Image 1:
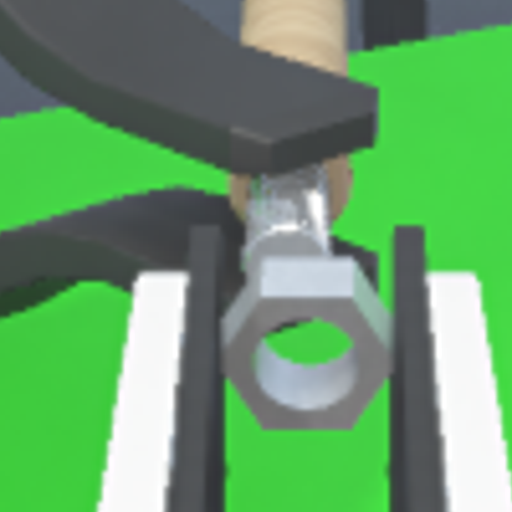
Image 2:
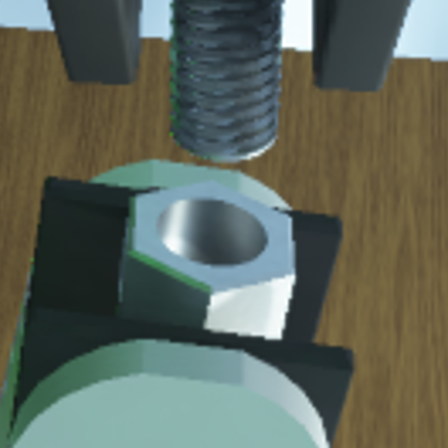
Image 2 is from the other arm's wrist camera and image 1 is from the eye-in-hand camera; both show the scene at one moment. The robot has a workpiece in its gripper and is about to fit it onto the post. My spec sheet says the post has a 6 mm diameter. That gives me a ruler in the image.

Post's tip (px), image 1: (287, 267)
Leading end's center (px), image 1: (308, 321)
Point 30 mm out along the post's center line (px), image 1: (281, 470)
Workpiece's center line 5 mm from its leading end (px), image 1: (306, 363)
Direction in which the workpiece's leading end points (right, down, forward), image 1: [0.03, -0.53, 0.85]
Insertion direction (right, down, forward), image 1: [0.00, -0.41, 0.91]
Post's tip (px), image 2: (224, 132)
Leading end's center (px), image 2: (212, 231)
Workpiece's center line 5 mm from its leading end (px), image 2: (199, 298)
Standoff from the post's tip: 8 mm
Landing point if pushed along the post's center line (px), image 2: (214, 117)
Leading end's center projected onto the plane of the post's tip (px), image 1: (309, 274)

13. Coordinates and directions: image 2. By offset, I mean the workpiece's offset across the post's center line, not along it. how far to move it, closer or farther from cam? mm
closer, 1 mm

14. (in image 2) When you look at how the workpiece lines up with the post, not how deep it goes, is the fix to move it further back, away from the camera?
No

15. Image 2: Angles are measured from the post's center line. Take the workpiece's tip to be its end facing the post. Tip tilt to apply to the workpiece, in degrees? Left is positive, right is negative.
+8°

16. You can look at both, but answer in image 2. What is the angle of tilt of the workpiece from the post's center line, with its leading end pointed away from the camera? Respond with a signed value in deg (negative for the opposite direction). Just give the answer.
2

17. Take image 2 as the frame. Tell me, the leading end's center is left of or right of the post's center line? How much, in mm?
1 mm left

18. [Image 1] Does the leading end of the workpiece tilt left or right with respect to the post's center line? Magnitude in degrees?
1° right

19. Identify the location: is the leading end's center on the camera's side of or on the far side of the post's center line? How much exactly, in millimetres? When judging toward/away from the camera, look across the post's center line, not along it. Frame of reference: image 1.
0 mm
